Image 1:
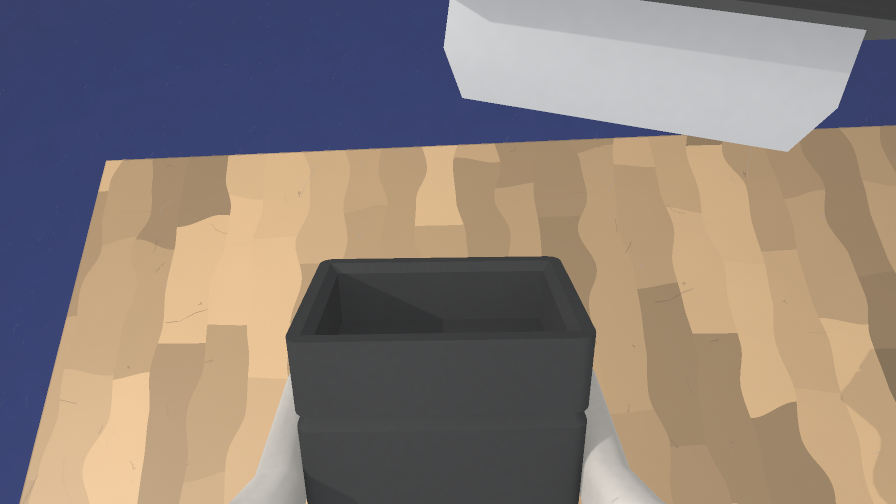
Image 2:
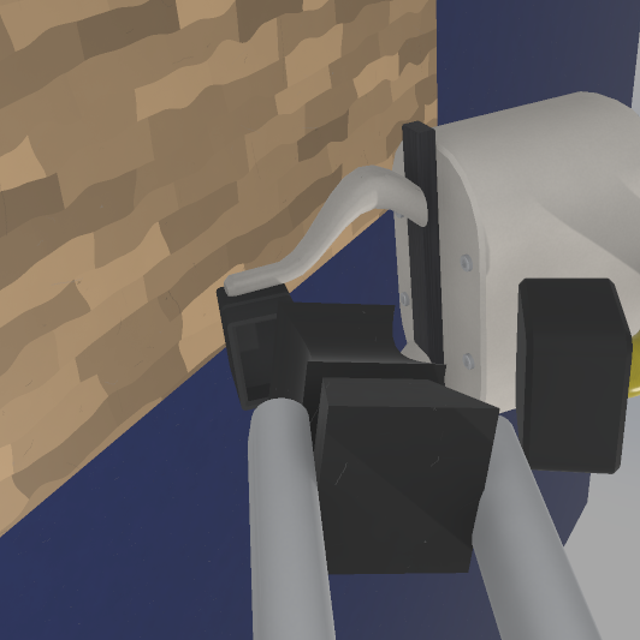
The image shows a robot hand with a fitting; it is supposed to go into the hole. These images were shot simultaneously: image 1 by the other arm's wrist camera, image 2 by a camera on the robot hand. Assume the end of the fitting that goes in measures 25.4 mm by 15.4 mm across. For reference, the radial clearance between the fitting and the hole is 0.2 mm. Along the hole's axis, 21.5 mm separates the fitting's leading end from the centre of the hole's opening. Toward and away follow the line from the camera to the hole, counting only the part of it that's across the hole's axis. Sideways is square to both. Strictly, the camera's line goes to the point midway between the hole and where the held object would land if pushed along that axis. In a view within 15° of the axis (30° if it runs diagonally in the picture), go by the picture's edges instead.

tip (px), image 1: (613, 114)
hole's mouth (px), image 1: (441, 292)
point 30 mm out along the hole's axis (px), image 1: (437, 2)
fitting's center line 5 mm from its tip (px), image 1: (629, 48)
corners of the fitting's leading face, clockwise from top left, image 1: (462, 97), (490, 87), (738, 127), (787, 151)
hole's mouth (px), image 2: (269, 361)
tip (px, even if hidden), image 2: (323, 350)
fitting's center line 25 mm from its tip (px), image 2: (346, 393)
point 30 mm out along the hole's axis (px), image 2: (292, 422)
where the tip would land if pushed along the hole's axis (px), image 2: (303, 311)
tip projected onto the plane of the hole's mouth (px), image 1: (590, 346)
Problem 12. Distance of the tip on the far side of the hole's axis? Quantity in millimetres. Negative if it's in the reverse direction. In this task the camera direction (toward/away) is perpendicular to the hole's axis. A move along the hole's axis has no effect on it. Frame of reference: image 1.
-10
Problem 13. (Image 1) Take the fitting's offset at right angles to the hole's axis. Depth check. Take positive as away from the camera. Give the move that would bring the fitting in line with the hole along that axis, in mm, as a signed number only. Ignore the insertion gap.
+10
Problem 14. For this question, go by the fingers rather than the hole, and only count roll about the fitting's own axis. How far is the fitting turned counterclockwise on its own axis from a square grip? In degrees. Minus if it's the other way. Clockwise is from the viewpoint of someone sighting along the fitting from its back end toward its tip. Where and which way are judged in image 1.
1
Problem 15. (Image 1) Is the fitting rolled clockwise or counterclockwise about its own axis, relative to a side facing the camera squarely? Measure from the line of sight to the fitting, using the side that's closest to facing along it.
counterclockwise
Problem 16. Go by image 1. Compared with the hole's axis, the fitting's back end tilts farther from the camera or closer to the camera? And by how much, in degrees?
2° farther
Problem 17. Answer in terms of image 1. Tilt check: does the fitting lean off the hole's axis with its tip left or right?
left
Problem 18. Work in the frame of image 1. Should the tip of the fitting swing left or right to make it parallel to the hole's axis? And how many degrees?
8° right
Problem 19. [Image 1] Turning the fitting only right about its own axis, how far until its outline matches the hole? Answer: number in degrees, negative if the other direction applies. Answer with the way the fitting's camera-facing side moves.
14
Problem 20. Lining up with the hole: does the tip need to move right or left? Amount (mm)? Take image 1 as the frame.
15 mm left
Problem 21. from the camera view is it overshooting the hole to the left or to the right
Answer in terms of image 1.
to the right
